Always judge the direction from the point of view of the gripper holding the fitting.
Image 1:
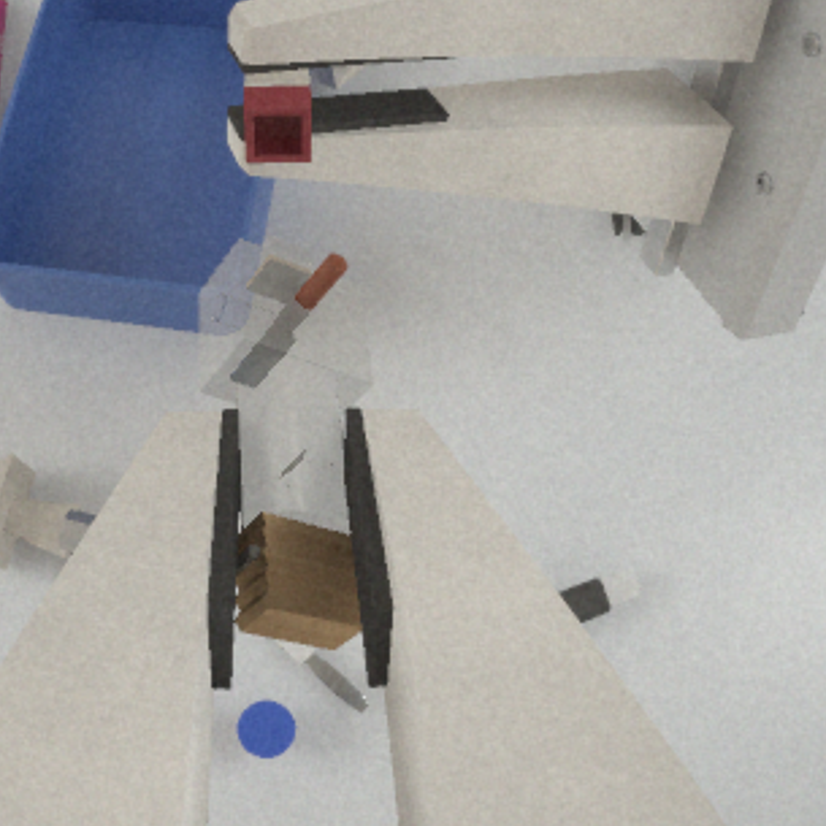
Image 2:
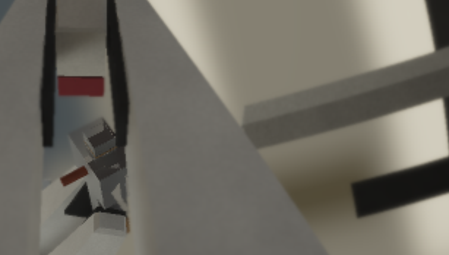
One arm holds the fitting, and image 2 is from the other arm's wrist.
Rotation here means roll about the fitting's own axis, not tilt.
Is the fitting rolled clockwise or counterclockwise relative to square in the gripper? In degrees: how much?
clockwise, 31 degrees
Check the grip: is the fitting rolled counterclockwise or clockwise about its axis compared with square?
clockwise
